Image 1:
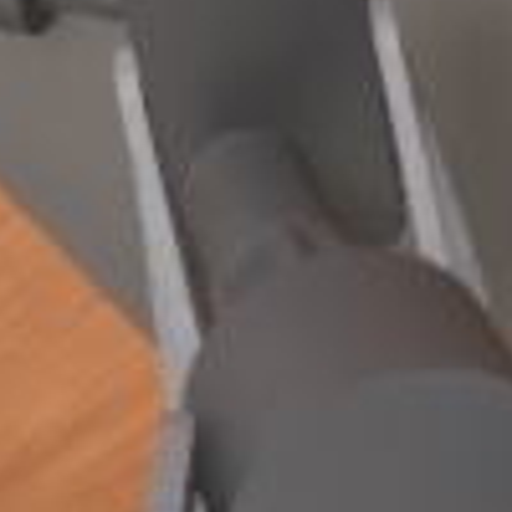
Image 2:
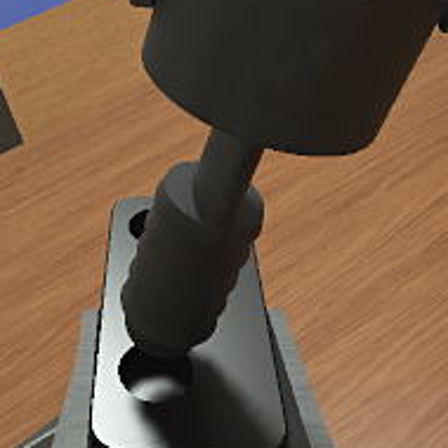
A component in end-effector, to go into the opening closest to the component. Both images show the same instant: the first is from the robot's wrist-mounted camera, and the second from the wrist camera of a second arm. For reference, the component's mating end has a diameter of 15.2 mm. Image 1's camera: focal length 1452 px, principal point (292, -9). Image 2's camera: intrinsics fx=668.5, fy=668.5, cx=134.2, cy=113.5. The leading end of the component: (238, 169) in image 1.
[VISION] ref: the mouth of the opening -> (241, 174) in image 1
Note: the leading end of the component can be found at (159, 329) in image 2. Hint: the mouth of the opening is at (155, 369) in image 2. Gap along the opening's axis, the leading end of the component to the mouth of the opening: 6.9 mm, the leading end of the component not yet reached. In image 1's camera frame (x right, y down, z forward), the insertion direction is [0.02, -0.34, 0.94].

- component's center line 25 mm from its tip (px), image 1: (275, 248)
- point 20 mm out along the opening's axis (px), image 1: (234, 236)
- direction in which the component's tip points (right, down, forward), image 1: [-0.24, -0.33, 0.91]
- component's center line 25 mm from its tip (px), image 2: (195, 240)
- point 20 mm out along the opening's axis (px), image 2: (156, 296)
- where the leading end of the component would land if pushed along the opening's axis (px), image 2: (159, 352)
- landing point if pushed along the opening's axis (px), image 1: (240, 150)
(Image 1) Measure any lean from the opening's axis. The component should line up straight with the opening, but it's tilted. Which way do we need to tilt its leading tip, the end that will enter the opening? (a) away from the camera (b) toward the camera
b
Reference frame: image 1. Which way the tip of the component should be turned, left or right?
It should be turned to the right.
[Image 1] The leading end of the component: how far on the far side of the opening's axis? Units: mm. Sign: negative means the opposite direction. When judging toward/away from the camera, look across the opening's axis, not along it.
-4.4
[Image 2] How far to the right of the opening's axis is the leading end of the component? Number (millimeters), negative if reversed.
+0.7
